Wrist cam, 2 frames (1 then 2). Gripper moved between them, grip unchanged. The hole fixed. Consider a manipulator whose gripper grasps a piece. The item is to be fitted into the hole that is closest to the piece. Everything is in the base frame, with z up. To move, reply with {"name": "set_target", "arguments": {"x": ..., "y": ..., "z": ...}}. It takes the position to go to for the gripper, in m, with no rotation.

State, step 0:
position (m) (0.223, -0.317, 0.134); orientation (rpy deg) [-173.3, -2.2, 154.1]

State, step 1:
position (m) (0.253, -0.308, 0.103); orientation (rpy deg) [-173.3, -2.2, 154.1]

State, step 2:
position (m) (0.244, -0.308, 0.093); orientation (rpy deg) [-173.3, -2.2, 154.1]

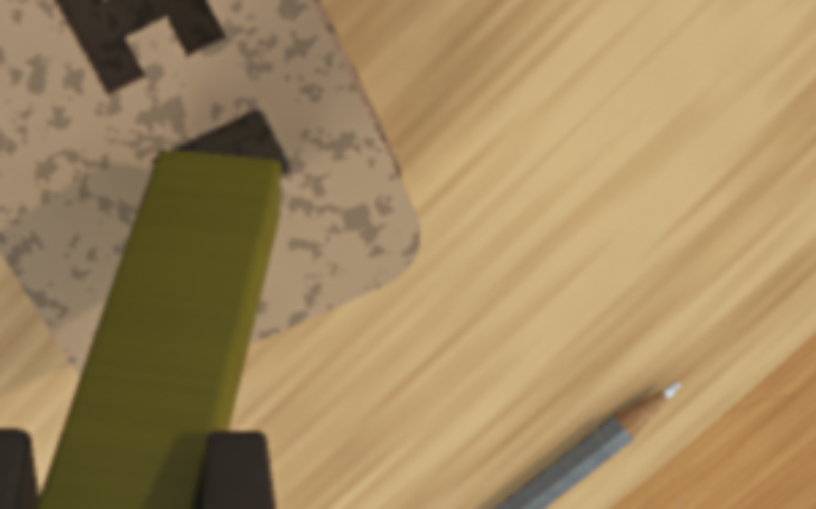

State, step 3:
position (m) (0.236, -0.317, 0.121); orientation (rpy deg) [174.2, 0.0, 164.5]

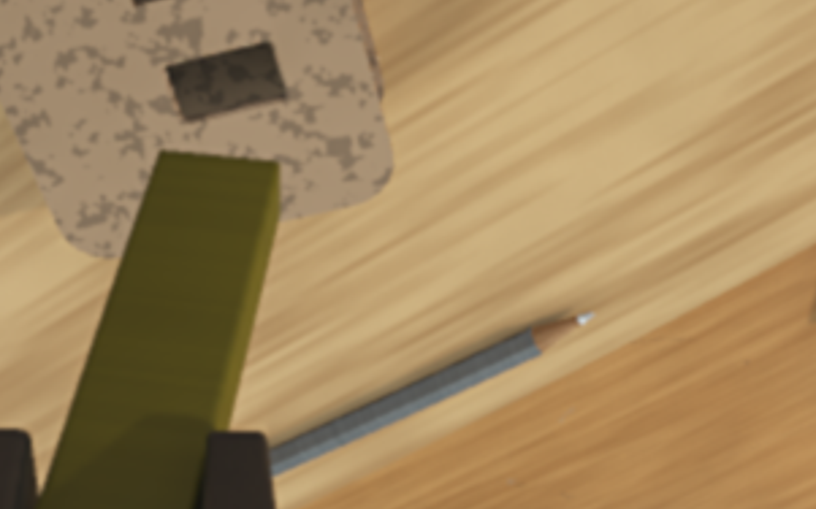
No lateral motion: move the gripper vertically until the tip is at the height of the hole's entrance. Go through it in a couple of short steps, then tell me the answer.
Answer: Now at (0.236, -0.317, 0.121)
Move by (0.000, 0.000, -0.031)
x: 0.236 + 0.000 = 0.236
y: -0.317 + 0.000 = -0.317
z: 0.121 - 0.031 = 0.090
Final answer: {"name": "set_target", "arguments": {"x": 0.236, "y": -0.317, "z": 0.090}}
